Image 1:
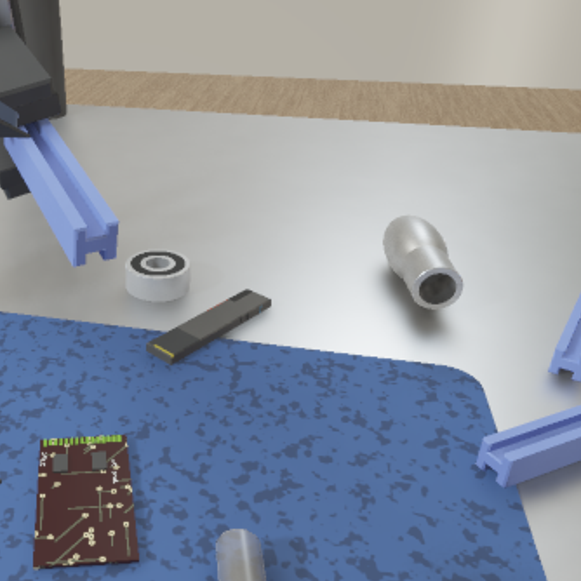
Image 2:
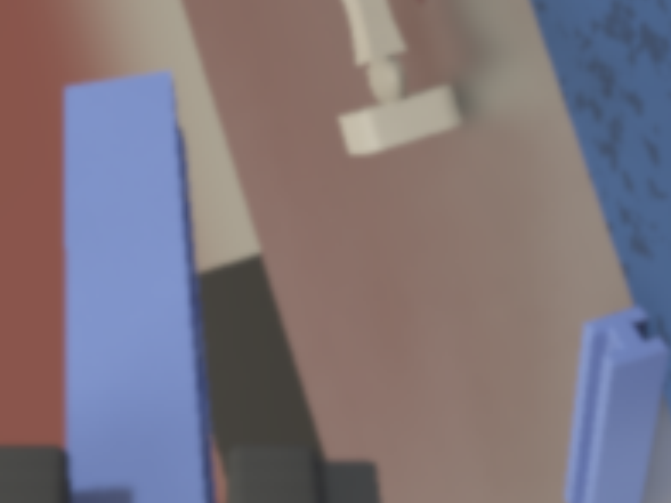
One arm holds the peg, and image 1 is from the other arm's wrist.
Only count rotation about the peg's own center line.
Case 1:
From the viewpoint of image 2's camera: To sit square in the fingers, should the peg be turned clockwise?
yes

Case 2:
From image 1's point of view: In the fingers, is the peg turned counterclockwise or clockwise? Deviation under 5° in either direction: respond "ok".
clockwise

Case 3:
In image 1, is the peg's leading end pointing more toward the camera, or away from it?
toward
